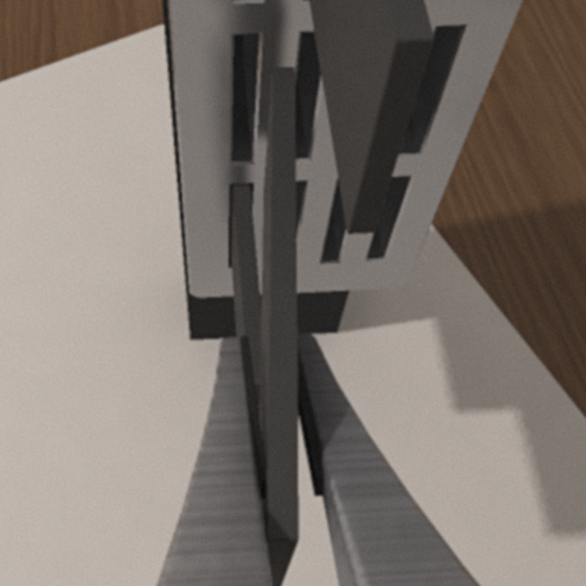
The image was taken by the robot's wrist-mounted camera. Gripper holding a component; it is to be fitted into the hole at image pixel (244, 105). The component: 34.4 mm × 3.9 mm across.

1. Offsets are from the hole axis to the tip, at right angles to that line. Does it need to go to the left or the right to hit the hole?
left

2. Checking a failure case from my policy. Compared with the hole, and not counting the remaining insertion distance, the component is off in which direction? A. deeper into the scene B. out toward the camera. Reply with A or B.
A

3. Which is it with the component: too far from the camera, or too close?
Too far from the camera, 1 mm.

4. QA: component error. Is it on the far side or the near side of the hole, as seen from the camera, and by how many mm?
Far side, 1 mm

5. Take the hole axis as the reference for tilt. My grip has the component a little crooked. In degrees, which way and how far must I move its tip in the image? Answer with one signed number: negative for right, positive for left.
5°

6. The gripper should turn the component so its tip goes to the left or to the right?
So the tip goes to the left.

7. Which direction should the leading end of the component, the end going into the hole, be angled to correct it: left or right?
left
